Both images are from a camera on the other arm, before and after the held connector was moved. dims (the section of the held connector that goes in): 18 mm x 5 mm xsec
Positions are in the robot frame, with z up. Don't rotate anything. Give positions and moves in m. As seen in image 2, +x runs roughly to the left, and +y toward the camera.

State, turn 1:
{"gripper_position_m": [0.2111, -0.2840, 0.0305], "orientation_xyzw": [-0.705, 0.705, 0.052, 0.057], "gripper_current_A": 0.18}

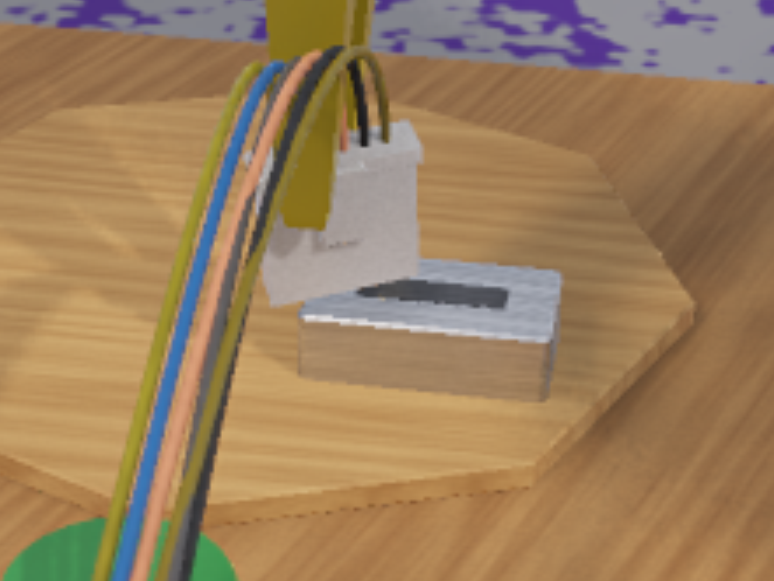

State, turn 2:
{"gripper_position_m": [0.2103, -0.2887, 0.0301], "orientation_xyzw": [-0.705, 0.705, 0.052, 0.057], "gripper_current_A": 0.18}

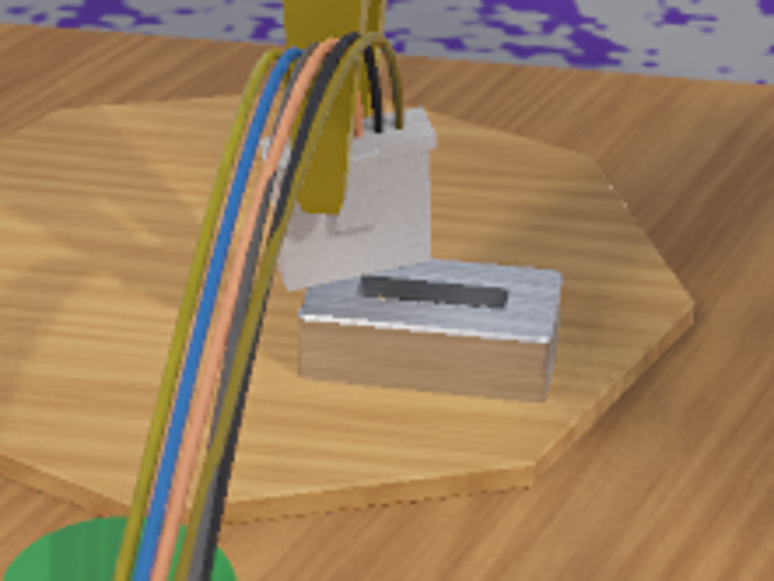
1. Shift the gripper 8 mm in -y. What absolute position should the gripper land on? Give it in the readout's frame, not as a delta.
[0.2103, -0.2967, 0.0301]
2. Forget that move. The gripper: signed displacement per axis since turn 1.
[-0.0008, -0.0047, -0.0004]
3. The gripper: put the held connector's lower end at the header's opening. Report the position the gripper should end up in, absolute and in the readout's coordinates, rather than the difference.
[0.2007, -0.2887, 0.0273]
